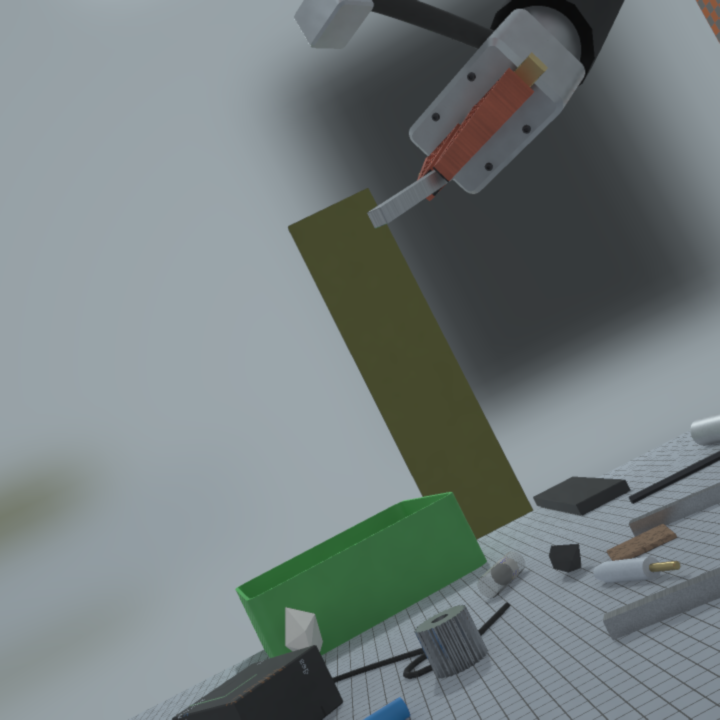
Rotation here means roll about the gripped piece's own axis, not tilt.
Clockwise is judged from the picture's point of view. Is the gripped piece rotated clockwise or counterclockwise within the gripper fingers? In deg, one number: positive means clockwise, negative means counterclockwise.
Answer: 19
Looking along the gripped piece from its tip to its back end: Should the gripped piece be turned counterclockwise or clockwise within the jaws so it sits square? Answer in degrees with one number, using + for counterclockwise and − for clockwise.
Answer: 19
